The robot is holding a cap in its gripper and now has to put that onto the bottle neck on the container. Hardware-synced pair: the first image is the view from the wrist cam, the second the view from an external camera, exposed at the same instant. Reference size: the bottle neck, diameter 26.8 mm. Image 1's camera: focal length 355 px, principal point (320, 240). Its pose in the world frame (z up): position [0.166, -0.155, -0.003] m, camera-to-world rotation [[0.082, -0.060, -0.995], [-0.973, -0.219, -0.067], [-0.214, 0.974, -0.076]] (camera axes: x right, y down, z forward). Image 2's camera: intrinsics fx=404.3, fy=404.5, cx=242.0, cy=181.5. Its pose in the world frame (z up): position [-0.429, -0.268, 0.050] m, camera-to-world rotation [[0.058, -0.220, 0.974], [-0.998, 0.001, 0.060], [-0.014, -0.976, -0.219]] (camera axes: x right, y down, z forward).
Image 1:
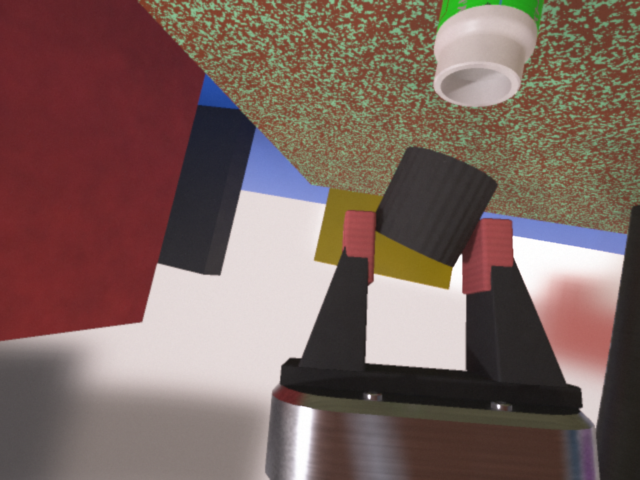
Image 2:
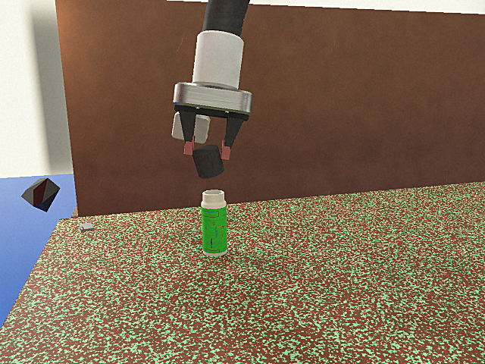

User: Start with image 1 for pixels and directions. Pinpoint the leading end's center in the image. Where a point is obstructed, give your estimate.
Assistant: (450, 167)
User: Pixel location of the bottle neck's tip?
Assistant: (474, 87)
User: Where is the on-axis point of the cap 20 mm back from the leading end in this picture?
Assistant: (423, 220)
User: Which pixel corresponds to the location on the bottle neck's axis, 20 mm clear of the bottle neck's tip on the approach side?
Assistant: (463, 145)
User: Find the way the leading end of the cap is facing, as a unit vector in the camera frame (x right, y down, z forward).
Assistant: [0.42, -0.90, -0.14]
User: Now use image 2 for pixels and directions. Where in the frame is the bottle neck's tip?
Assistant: (213, 192)
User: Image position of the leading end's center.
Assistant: (211, 172)
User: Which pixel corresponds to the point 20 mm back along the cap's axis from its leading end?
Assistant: (207, 157)
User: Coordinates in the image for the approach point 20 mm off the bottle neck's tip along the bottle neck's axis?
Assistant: (212, 176)
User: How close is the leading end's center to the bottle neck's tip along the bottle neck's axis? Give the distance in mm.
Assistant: 26 mm
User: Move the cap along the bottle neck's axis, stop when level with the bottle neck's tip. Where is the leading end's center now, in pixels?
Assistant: (212, 193)
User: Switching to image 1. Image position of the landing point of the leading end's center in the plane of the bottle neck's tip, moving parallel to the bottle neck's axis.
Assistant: (464, 94)
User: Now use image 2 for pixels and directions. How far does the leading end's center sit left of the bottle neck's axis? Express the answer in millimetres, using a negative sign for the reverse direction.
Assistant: 2
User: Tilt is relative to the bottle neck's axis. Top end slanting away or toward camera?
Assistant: toward
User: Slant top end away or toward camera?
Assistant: away
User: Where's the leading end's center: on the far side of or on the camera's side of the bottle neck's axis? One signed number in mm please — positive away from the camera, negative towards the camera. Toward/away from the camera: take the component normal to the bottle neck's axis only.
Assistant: -5
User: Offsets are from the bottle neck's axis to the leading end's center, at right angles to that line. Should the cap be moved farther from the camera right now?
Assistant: Yes
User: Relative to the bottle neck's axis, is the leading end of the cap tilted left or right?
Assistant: right
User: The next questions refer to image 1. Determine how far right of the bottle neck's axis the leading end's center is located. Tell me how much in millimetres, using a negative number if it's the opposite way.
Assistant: -3
